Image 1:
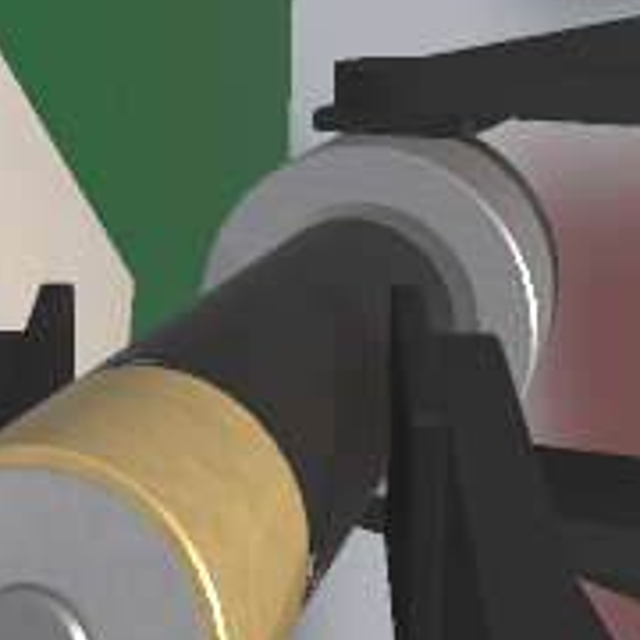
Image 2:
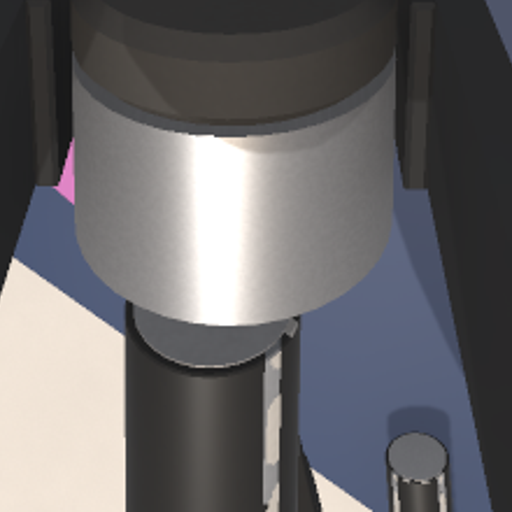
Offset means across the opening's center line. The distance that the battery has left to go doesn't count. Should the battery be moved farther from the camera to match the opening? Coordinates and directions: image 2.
Yes
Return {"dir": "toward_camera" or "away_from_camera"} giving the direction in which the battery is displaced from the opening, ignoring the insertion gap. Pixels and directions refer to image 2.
{"dir": "toward_camera"}
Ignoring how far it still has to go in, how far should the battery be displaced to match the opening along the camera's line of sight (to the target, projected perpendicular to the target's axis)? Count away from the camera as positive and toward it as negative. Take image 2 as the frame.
+1.1 mm
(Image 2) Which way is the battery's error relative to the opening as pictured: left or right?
Left
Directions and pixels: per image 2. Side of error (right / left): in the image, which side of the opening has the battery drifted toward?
Left
